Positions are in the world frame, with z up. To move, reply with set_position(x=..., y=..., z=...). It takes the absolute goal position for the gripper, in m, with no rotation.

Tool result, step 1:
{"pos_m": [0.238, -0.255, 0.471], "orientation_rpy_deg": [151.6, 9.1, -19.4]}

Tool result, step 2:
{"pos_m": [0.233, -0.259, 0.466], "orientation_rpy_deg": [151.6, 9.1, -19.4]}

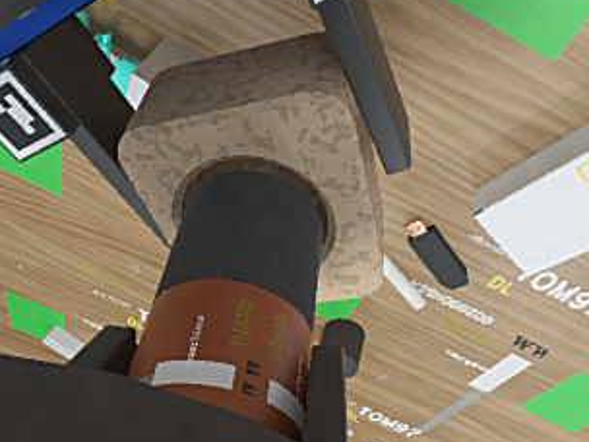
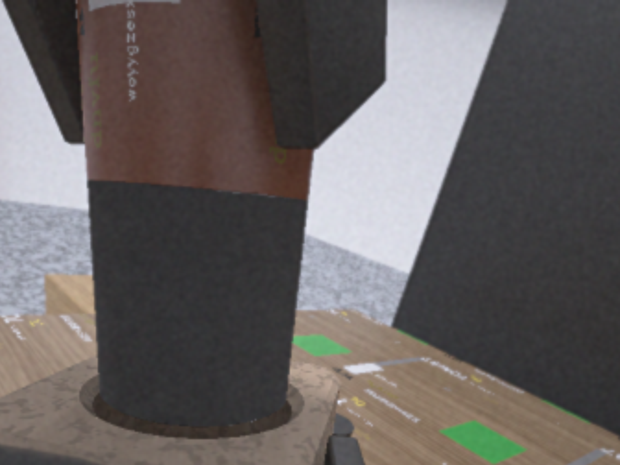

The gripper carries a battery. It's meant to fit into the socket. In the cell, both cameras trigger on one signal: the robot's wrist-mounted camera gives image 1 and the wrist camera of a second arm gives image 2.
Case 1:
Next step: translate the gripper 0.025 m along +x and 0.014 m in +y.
set_position(x=0.258, y=-0.245, z=0.466)
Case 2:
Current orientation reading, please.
[151.6, 9.1, -19.4]
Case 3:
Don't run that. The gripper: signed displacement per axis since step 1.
[-0.005, -0.004, -0.005]
